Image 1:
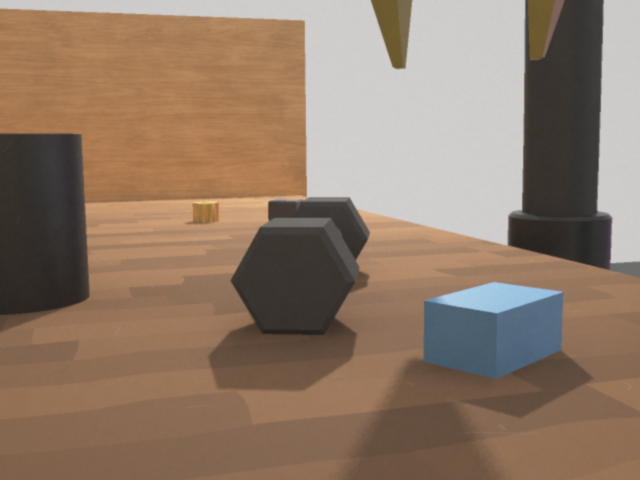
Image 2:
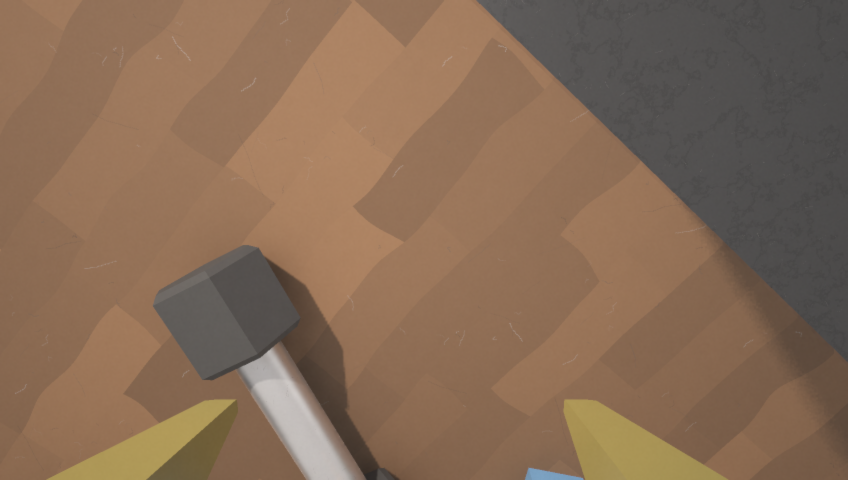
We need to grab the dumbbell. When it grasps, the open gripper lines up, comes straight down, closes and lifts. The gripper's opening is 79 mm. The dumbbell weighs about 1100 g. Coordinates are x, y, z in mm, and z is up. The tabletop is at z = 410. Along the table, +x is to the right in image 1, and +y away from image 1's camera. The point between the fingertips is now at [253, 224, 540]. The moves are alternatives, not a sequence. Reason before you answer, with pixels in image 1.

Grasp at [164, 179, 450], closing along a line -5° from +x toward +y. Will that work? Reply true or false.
Open fingertips: [246, 223] and [388, 223]
Their height above the table: 40 mm
Way in: clear.
Between the pads: nothing. They close 4 mm short of it.
Answer: false

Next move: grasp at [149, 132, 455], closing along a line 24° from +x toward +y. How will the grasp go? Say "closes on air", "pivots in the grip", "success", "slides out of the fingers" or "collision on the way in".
Open fingertips: [205, 227] and [356, 219]
Their height above the table: 45 mm
Way in: clear.
The fingers overlap it by 3 mm from their tips.
They meet a corner or a slope.
That's too steep for friction to hold.
Answer: slides out of the fingers

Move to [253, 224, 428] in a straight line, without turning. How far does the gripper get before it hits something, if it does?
Path of the gripper's tip: [464, 64] to [461, 249]
Height above the table: 130 mm to 18 mm
Nothing is in the way.
Answer: All the way
